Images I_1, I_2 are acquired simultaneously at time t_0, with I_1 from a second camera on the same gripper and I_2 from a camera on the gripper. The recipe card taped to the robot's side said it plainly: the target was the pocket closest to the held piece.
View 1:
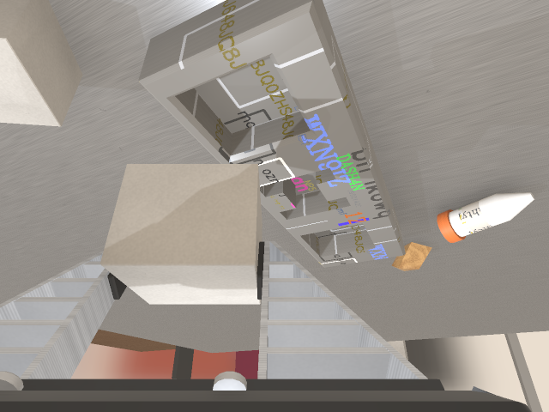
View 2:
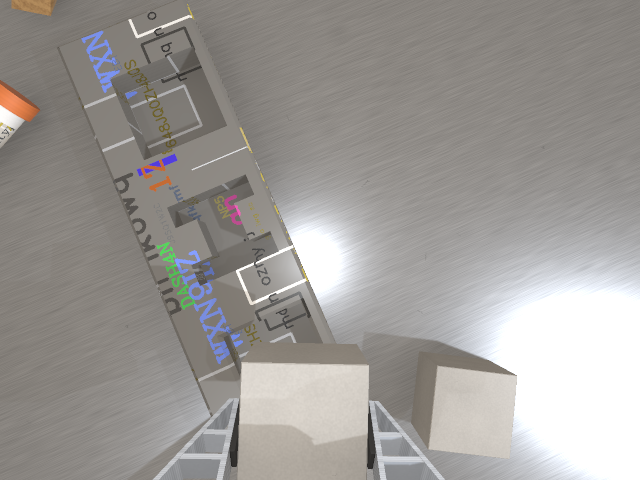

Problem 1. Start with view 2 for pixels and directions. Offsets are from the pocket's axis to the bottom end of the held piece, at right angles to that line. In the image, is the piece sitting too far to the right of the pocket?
Yes
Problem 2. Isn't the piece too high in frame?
No
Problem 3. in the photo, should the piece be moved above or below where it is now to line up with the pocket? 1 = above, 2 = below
1
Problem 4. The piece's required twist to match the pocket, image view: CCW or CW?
CCW
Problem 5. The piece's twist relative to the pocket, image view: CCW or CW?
CW
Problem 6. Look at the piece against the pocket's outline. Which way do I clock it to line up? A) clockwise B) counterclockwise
B
